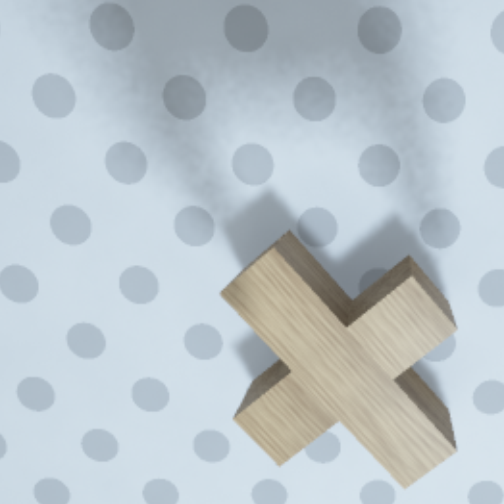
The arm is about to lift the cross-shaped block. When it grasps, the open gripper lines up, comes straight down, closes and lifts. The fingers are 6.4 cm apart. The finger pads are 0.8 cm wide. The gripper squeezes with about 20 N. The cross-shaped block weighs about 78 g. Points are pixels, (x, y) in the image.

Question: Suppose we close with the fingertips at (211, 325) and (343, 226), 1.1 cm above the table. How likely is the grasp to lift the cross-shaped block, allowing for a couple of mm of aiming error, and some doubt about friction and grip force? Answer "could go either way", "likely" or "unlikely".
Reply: likely
